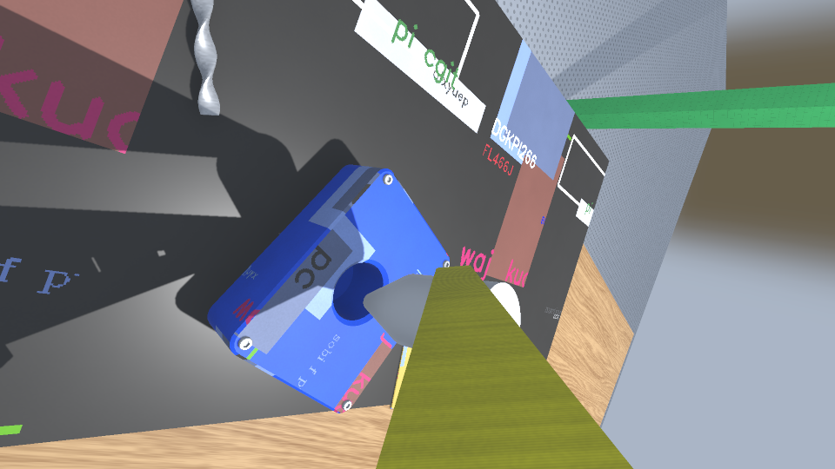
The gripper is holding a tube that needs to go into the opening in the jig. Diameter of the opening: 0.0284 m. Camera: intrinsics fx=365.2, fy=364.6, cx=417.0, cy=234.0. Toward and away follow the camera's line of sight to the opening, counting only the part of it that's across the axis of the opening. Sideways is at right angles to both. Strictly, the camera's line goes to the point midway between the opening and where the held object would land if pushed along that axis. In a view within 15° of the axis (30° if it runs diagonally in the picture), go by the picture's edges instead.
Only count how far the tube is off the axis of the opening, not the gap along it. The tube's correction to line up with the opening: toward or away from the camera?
Away

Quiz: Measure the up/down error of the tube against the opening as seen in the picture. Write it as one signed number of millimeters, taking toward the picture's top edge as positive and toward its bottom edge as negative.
-1.7 mm

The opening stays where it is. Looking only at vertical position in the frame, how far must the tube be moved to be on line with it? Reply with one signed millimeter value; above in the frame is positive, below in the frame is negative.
+1.7 mm

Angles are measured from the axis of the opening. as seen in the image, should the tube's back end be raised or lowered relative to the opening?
it should be lowered.
